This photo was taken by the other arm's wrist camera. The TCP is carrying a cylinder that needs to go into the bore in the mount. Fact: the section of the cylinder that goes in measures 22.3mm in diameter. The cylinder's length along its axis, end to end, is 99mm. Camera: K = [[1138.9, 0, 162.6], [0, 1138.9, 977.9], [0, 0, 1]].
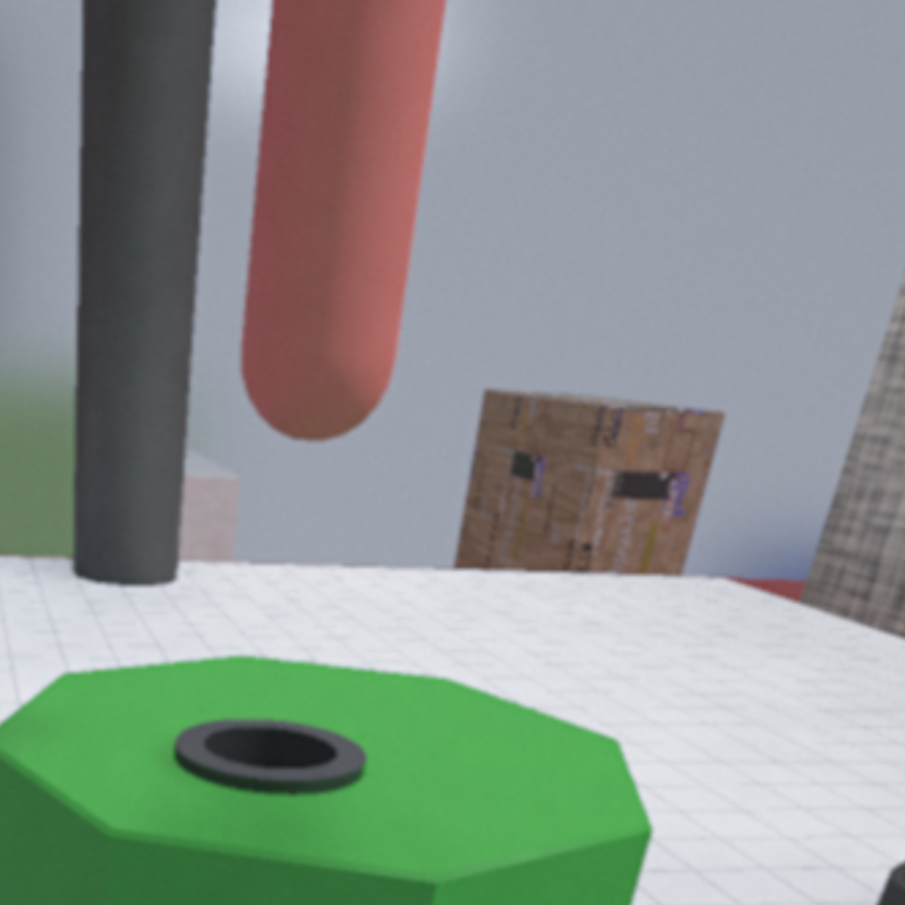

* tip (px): (307,440)
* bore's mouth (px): (270,746)
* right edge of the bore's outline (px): (337,753)
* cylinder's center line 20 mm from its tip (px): (325,283)
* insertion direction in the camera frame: [-0.06, 0.87, 0.49]

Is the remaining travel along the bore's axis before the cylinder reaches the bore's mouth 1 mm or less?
no
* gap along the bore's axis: 46 mm
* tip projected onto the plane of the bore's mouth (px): (275,743)

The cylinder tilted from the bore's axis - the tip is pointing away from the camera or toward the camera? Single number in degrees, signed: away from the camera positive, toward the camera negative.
-3

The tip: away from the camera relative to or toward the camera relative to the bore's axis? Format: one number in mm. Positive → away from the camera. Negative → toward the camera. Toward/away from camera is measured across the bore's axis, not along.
2

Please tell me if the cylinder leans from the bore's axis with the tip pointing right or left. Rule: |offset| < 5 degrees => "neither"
neither
